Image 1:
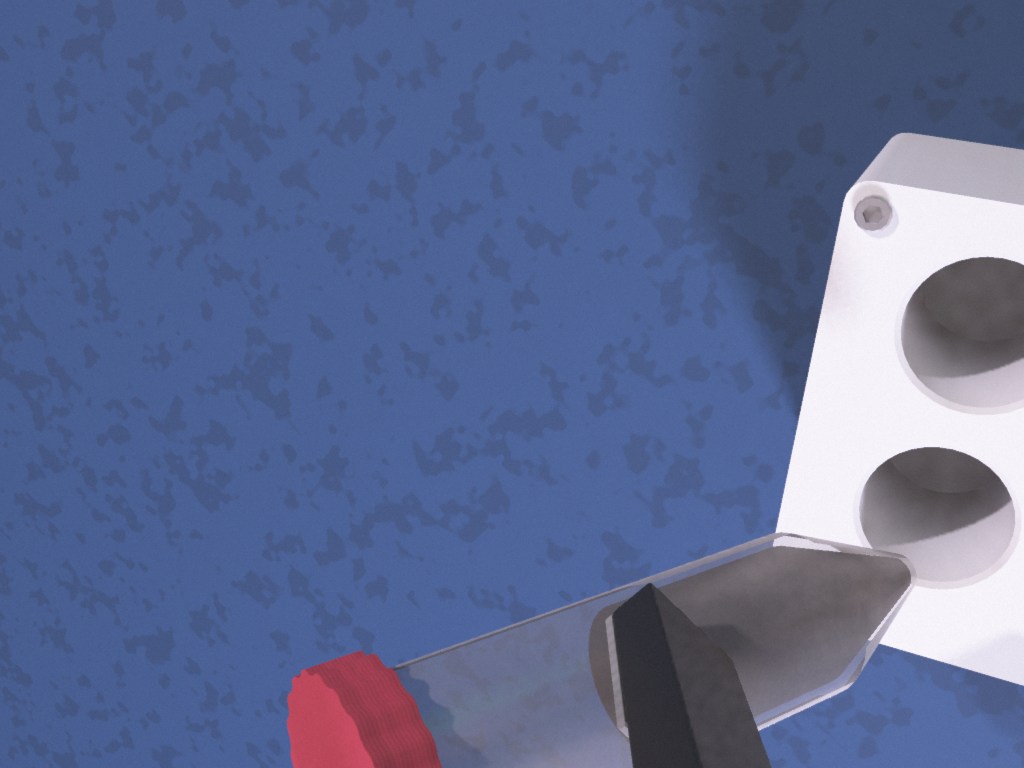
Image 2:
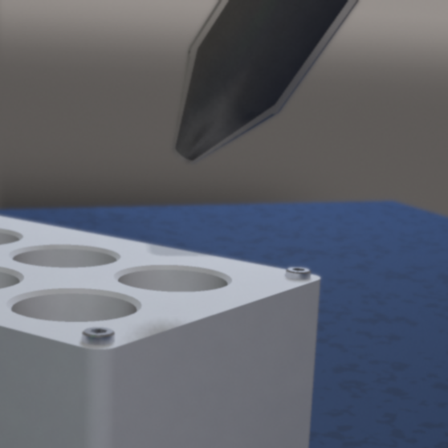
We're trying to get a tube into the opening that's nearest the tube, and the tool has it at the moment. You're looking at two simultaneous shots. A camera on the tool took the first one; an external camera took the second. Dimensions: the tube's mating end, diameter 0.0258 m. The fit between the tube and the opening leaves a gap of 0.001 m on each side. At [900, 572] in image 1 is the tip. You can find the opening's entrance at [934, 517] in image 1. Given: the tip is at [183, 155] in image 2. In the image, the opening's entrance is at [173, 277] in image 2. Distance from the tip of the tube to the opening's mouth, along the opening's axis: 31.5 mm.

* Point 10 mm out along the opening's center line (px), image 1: [931, 540]
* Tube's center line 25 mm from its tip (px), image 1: [792, 616]
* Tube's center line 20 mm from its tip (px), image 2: [228, 89]
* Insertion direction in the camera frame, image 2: [-0.05, 0.97, 0.25]
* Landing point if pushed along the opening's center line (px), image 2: [178, 282]
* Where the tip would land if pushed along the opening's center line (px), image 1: [915, 497]
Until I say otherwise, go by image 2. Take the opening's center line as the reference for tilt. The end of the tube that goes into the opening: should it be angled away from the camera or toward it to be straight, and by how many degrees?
Toward the camera, 19°
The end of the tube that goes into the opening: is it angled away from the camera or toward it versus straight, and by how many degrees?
Away from the camera, 19°
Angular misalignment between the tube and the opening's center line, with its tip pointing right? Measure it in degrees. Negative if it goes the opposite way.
-30
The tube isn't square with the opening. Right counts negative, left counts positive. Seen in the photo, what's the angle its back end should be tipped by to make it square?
30°
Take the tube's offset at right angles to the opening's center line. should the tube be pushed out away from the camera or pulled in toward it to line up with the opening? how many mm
pushed out away from the camera, 5.0 mm
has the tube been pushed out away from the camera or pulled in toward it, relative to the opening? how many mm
pulled in toward the camera, 5.0 mm
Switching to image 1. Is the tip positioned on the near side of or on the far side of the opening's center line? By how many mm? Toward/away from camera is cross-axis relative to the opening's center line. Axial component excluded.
3.4 mm to the near side
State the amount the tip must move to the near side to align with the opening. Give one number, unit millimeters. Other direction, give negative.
-3.4
